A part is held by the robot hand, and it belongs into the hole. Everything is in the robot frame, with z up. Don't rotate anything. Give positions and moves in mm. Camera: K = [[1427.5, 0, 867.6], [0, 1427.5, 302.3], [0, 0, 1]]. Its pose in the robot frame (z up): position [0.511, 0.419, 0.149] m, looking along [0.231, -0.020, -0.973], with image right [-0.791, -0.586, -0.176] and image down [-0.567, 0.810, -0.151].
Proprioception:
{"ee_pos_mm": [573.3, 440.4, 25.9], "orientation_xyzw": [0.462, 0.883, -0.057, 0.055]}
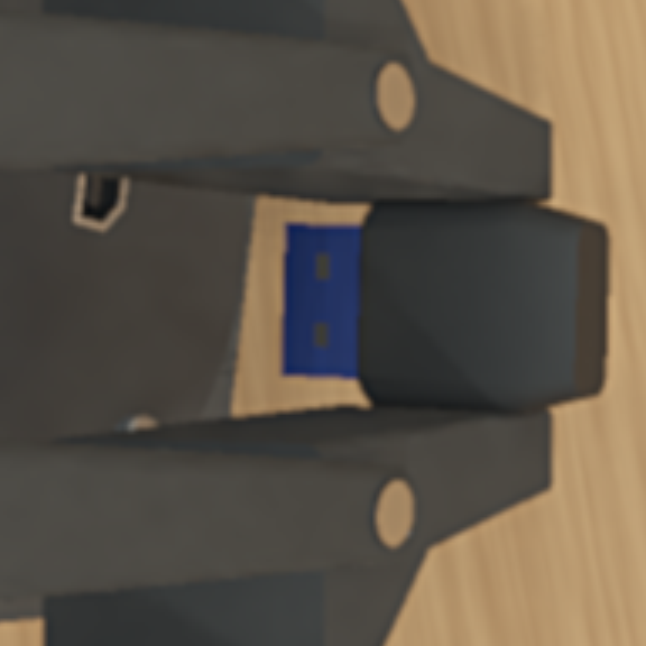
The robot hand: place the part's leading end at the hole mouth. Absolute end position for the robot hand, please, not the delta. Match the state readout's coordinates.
[598.9, 440.4, 26.3]

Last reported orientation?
[0.462, 0.883, -0.057, 0.055]
